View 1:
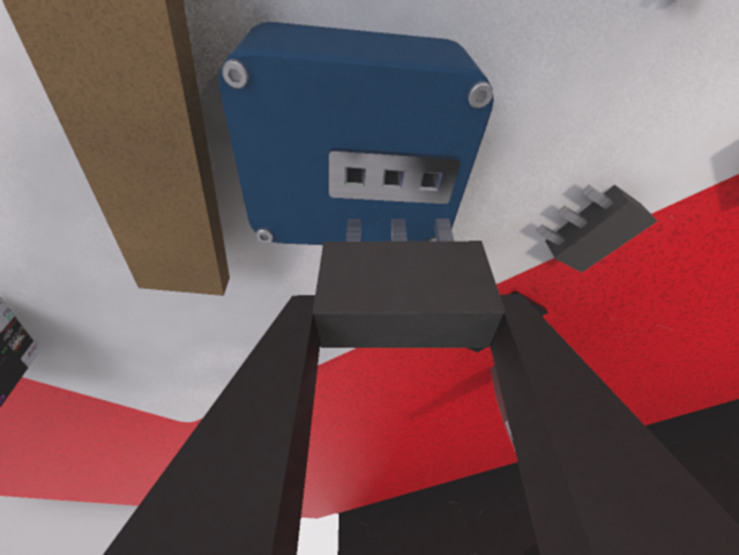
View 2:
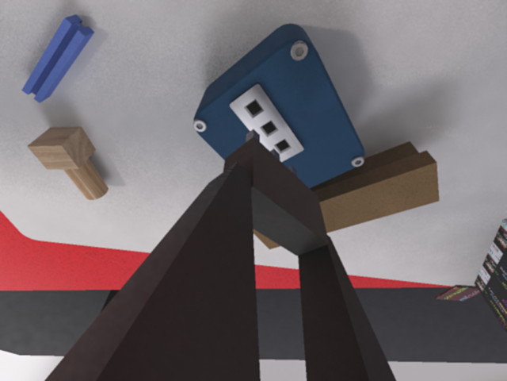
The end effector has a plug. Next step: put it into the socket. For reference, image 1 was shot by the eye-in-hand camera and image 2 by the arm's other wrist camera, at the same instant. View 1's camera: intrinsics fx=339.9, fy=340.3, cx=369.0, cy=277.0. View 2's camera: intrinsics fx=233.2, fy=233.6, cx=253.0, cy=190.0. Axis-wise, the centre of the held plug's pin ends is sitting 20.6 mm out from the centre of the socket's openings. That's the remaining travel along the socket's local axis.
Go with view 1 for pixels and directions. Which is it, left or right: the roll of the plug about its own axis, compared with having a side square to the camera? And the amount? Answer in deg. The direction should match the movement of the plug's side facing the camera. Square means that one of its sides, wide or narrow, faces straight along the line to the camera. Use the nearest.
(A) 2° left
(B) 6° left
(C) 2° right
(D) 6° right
D
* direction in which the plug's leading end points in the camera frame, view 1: [0.01, -0.73, 0.68]
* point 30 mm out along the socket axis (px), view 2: x=270, y=170
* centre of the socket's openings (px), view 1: x=393, y=179
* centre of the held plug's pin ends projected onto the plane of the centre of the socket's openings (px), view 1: x=392, y=183
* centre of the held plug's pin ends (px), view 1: x=397, y=224
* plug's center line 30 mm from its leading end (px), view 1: x=404, y=310
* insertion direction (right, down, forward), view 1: [-0.03, -0.74, 0.68]
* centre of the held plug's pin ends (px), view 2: x=273, y=153
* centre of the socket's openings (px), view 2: x=269, y=128

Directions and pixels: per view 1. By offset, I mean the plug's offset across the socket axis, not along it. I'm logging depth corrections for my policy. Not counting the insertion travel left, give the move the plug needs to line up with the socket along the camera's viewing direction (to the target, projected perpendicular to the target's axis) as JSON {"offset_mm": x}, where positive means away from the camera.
{"offset_mm": -1.4}

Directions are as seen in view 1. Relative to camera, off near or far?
Far
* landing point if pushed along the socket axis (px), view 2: x=271, y=127

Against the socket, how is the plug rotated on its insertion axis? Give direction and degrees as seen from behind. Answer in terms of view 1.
Anticlockwise 6°

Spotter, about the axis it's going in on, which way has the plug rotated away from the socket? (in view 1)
Counterclockwise

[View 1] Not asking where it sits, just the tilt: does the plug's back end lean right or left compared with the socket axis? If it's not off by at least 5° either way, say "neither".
neither

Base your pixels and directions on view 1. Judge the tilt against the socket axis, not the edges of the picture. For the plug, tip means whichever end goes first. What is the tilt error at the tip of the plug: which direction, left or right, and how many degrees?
Right, 2°
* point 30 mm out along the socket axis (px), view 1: x=401, y=243

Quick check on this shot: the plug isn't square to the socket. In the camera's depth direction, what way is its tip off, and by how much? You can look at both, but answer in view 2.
Toward the camera, 2°

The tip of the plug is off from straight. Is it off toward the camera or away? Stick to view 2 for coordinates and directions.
toward
